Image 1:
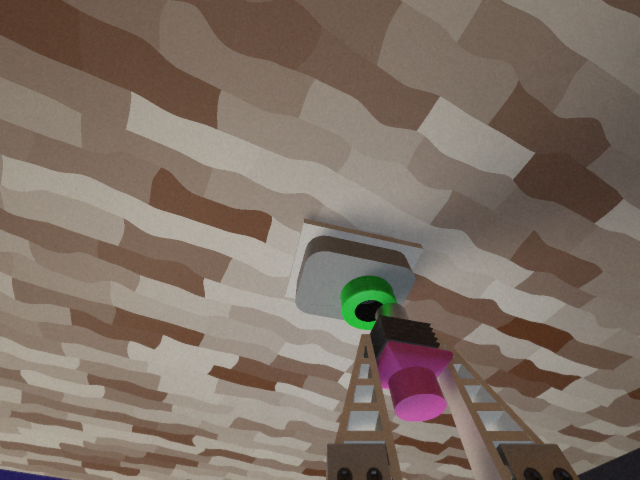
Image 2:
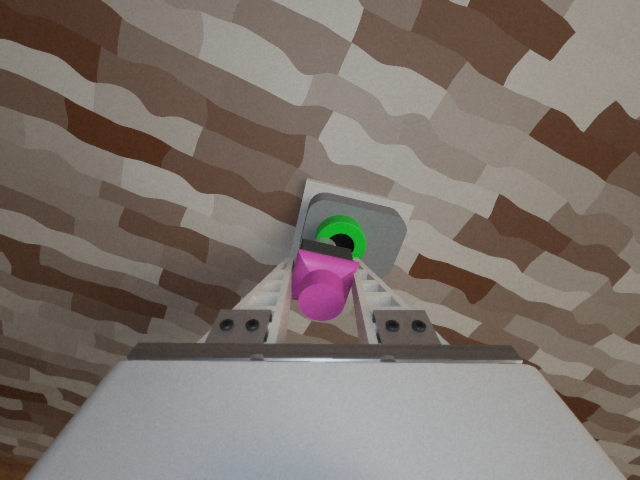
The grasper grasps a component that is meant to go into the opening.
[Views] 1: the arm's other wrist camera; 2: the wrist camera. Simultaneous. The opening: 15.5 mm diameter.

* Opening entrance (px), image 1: [369, 311]
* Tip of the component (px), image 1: [390, 313]
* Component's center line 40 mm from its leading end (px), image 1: [415, 392]
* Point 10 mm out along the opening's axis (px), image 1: [373, 326]
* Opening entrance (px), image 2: [340, 246]
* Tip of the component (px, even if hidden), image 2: [322, 249]
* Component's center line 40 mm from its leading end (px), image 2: [321, 294]
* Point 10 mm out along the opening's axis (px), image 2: [341, 255]
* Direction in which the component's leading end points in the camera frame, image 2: [0.03, -0.44, 0.90]
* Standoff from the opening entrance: 2.0 mm
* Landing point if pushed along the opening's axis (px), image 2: [322, 247]
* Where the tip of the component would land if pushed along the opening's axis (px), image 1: [389, 310]
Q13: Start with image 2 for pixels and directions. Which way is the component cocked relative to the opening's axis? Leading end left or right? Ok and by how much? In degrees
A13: Right, 1 degree
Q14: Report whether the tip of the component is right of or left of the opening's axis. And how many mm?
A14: Left, 9.7 mm
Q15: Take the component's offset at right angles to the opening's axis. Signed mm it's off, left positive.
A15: 9.7 mm
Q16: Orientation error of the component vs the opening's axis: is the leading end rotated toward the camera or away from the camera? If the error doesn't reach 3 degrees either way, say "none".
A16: none
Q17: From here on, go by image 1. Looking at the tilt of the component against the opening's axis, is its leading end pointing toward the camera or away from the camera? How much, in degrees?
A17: 0 degrees
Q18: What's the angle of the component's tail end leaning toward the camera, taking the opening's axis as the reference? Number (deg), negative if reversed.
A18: 0
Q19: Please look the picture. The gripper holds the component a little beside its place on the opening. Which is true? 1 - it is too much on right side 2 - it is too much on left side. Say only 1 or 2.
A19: 1
